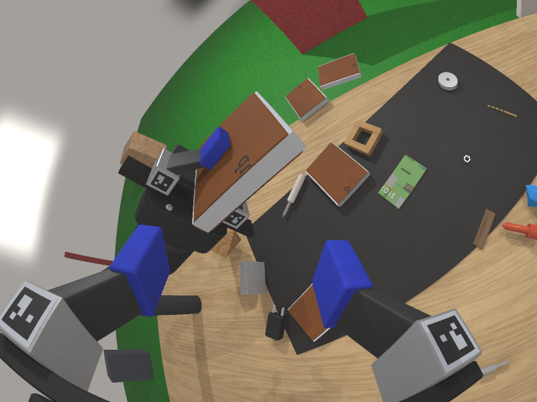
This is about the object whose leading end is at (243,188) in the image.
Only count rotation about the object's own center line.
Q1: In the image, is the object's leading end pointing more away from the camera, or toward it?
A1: toward
